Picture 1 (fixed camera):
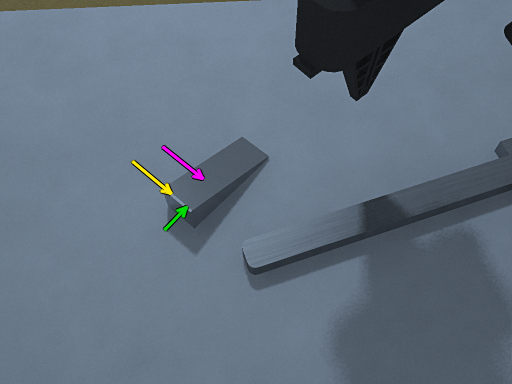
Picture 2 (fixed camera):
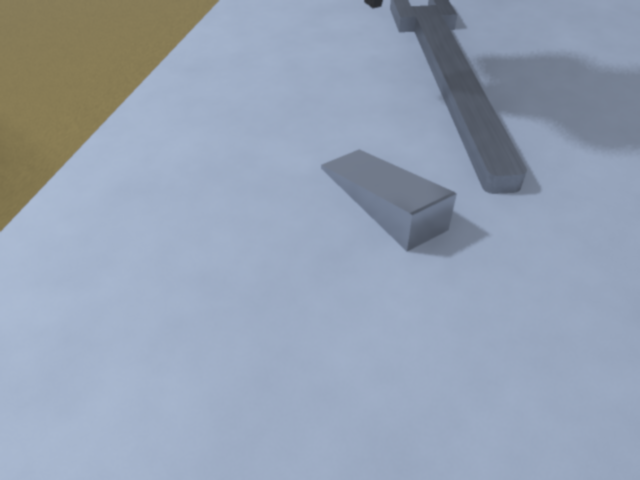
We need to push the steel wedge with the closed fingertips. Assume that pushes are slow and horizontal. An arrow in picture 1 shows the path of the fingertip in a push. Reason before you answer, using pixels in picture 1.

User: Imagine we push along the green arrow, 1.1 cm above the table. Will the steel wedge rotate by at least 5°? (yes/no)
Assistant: Center of mass: (208, 184)
Path: (165, 229) to (186, 207)
The line of the push goes through the center of mass.
That leaves almost no lever to turn it.
Answer: no
